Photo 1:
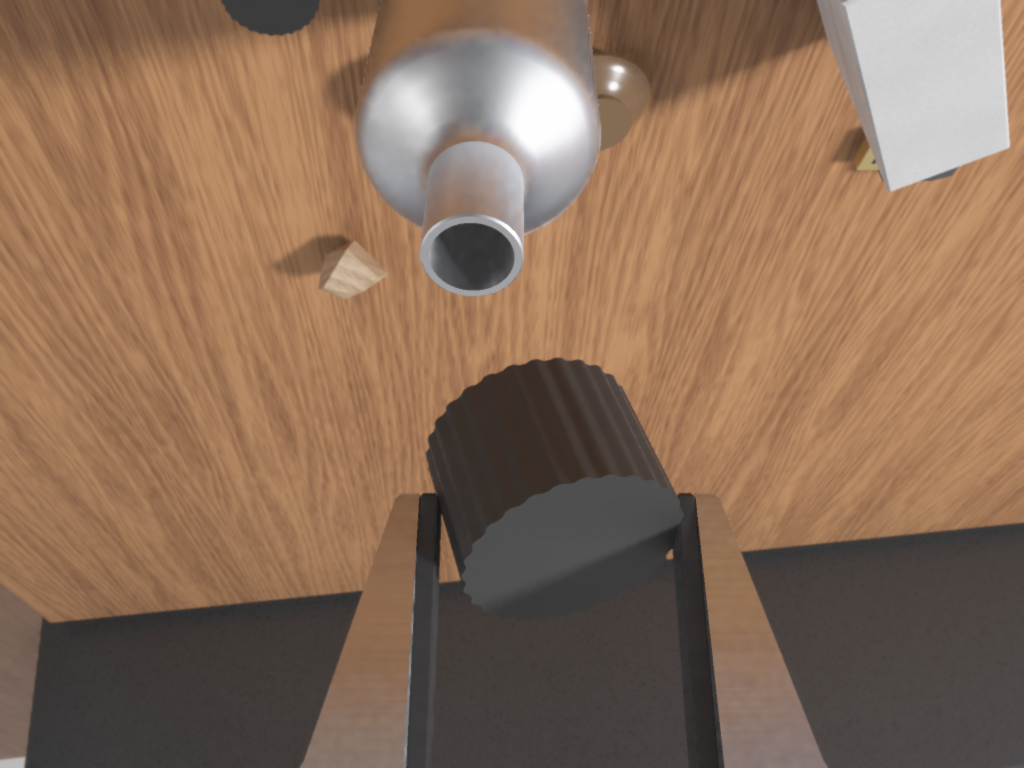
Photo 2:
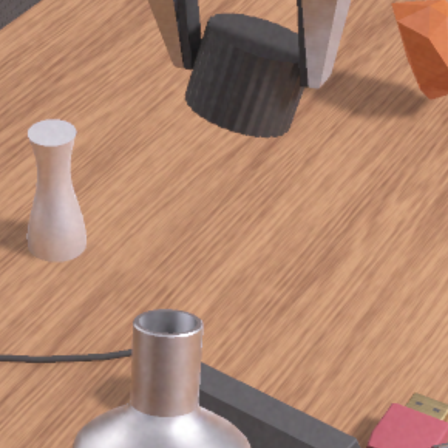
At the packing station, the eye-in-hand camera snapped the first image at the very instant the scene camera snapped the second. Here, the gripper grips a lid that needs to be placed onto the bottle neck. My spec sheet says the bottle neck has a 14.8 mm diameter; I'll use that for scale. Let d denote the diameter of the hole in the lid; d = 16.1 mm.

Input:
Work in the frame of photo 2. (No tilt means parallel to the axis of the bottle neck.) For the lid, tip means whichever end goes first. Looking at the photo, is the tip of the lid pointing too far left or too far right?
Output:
It's pointing too far left.
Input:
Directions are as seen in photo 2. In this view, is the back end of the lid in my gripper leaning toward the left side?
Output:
No
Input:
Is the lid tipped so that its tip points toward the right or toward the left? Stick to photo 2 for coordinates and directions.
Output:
Its tip points toward the left.
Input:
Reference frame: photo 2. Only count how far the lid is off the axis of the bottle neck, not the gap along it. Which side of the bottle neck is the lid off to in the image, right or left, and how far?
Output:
Right, 11.4 mm
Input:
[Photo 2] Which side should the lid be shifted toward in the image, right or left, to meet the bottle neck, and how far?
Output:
Left, 11.4 mm
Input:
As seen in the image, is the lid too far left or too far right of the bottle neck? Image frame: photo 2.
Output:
Too far right
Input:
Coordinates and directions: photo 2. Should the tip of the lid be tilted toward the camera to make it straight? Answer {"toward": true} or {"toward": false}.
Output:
{"toward": true}
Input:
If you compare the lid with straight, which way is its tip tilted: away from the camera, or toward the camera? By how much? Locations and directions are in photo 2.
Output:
Away from the camera, 8 degrees
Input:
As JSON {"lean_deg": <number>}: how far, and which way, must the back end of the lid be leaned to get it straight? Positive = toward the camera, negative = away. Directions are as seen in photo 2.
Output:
{"lean_deg": -8}
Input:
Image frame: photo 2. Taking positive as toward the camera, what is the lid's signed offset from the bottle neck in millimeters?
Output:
-5.7 mm
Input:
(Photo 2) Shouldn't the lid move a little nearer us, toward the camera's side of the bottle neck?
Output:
Yes
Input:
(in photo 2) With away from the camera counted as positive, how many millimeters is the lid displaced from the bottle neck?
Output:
5.7 mm
